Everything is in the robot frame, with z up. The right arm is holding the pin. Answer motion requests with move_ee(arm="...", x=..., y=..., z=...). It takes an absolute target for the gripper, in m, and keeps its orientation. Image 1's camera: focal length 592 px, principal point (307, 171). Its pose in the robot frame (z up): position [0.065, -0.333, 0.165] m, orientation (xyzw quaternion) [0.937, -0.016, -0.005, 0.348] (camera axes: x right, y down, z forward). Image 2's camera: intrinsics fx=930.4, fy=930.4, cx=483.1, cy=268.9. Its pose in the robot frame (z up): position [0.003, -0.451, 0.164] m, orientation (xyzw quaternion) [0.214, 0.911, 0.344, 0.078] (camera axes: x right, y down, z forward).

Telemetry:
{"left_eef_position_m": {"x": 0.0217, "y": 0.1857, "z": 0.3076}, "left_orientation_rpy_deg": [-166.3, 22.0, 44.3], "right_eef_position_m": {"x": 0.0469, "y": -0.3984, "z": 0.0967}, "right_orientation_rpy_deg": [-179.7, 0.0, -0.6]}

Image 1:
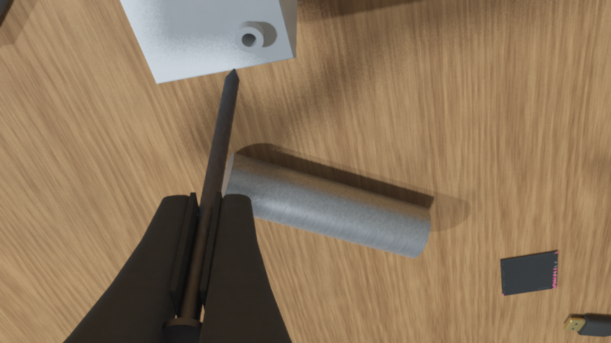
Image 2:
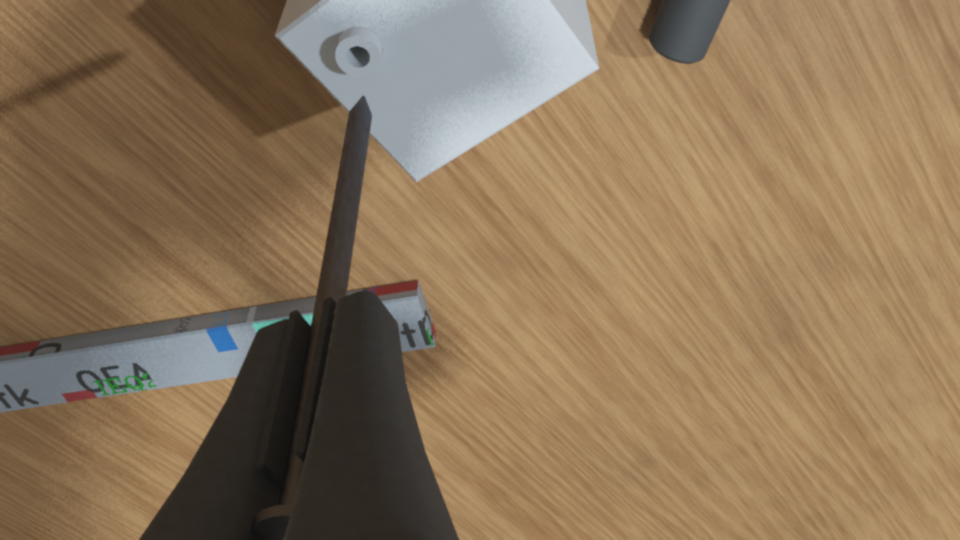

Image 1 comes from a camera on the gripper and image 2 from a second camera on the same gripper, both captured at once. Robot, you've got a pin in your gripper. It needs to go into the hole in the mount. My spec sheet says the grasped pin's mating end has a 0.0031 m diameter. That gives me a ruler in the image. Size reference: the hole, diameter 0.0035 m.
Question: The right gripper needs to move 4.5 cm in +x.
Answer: move_ee(arm="right", x=0.0919, y=-0.3984, z=0.0967)
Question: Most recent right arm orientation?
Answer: [-179.7, 0.0, -0.6]
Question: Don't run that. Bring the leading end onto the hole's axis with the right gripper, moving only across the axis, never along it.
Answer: move_ee(arm="right", x=0.0492, y=-0.3985, z=0.0967)
